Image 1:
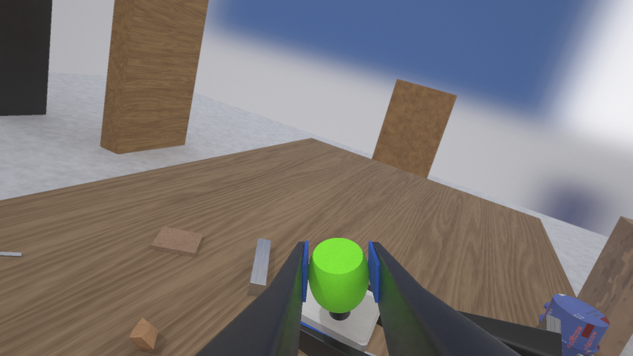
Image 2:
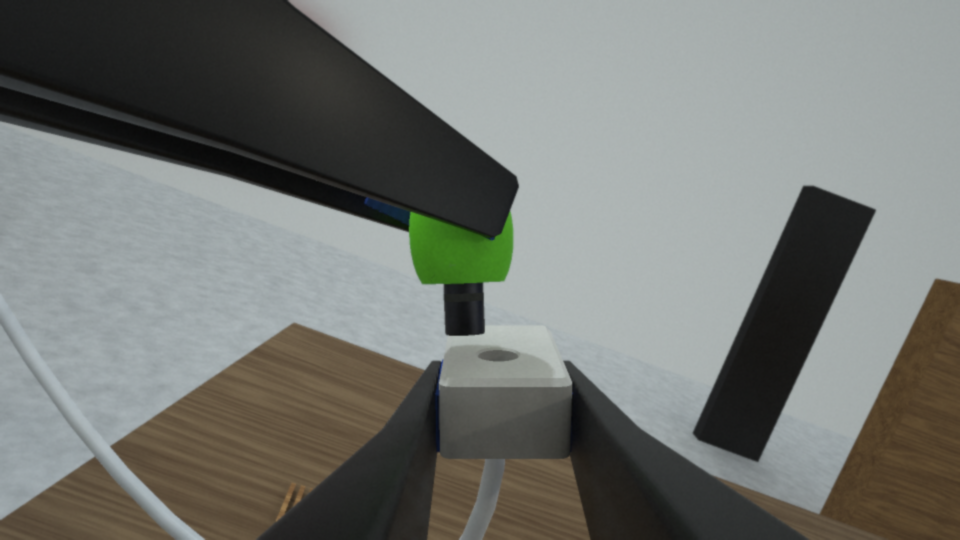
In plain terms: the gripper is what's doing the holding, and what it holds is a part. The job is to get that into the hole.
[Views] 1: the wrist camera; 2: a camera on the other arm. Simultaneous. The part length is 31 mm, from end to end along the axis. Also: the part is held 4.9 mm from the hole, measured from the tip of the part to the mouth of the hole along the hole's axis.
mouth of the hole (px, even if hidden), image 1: (341, 304)
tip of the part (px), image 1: (339, 311)
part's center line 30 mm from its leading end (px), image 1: (337, 257)
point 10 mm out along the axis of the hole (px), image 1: (345, 289)
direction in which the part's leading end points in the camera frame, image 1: [0.06, 0.83, 0.56]
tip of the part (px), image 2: (465, 334)
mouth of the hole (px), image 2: (498, 354)
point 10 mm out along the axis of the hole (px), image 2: (498, 308)
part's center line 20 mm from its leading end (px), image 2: (461, 239)
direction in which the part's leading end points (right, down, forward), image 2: [0.04, 1.00, -0.02]
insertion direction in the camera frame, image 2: [0.00, 0.98, 0.18]
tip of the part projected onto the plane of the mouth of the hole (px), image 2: (465, 356)
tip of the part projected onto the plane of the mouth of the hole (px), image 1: (337, 318)
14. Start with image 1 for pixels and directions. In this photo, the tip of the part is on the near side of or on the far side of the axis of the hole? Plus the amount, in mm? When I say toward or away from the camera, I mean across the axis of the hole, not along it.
near side, 7.2 mm
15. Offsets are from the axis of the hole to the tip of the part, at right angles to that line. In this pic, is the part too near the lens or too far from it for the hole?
Too near
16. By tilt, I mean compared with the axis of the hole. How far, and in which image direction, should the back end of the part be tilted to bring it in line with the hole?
11° to the right
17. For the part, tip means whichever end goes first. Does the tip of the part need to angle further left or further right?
Further left
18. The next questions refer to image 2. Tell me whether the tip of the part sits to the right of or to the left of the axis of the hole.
left
